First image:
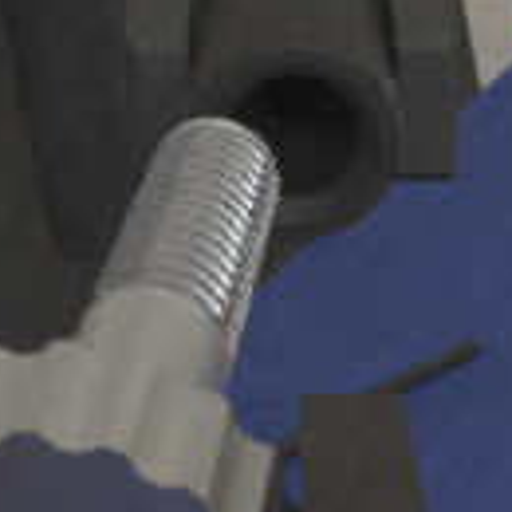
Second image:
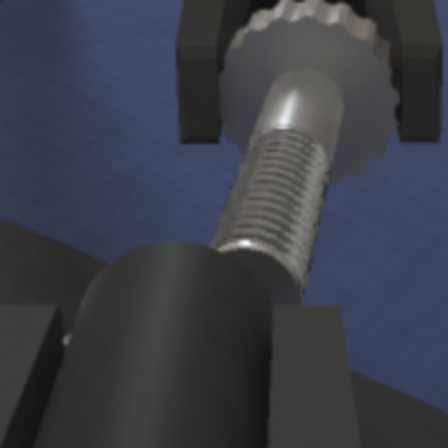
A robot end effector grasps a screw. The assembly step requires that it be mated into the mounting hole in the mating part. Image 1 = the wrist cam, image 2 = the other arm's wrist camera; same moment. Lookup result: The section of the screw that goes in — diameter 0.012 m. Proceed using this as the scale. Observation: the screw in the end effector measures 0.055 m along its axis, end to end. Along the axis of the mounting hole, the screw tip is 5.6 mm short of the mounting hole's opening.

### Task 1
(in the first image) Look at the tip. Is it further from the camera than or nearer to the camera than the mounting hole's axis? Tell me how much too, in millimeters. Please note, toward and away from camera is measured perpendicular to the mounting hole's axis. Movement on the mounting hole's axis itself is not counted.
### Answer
0.1 mm further
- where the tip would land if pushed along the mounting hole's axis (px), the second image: (246, 325)
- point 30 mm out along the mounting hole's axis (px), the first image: (297, 336)
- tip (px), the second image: (248, 292)
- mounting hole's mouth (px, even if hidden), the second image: (178, 326)
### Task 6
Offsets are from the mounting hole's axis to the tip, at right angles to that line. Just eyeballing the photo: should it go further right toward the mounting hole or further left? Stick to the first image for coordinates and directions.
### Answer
It should go further right.
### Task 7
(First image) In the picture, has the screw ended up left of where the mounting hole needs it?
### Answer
Yes
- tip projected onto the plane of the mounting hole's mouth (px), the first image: (218, 145)
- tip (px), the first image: (216, 174)
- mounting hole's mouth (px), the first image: (292, 146)
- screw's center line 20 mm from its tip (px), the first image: (172, 299)
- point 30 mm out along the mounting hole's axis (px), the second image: (205, 178)
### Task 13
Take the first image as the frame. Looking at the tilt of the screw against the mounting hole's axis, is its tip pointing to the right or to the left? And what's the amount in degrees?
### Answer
7.7° right
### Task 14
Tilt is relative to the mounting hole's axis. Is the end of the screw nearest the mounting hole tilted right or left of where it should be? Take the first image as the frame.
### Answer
right
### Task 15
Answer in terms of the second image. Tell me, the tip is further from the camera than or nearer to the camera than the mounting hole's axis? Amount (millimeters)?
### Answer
1.1 mm nearer
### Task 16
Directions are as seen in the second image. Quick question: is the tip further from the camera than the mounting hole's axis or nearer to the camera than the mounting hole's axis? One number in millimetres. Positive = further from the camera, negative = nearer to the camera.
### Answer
-1.1
